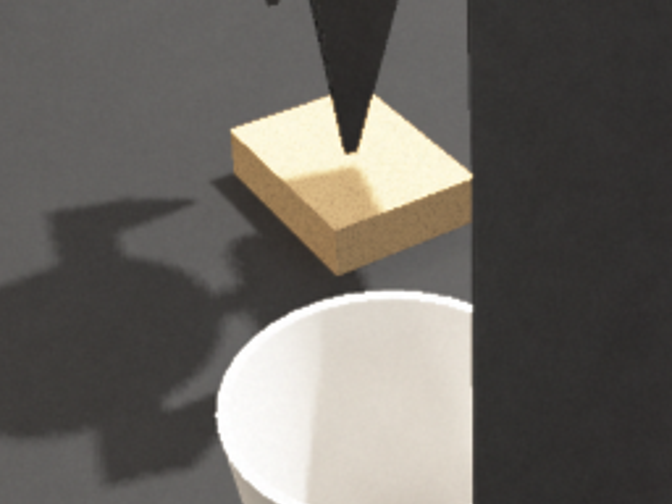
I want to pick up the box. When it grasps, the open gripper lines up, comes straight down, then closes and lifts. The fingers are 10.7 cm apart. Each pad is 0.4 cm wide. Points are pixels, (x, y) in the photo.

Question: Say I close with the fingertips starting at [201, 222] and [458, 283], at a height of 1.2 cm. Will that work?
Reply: No.
